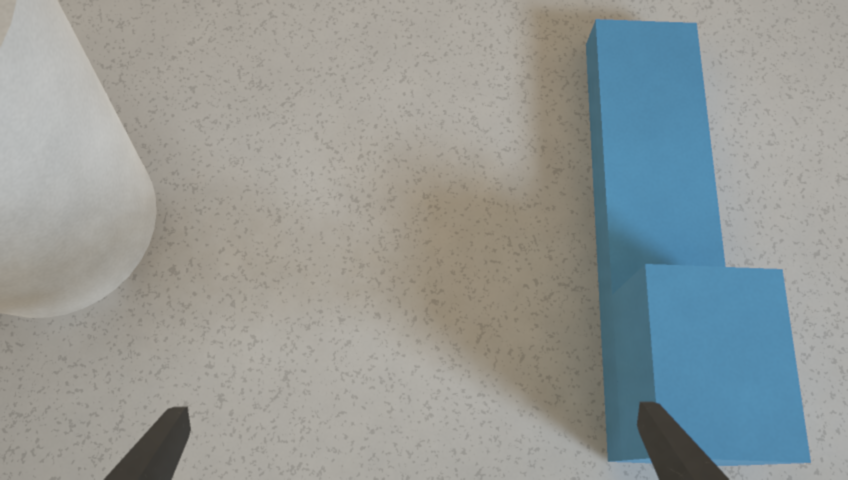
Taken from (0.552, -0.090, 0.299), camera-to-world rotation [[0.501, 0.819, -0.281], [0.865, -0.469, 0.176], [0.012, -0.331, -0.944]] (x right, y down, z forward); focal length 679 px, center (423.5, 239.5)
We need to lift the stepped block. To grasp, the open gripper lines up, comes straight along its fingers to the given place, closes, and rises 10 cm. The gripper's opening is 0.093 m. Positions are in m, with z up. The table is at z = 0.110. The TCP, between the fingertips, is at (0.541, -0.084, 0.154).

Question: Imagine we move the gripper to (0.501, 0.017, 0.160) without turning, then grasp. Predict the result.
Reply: The fingers miss it, and close on air.
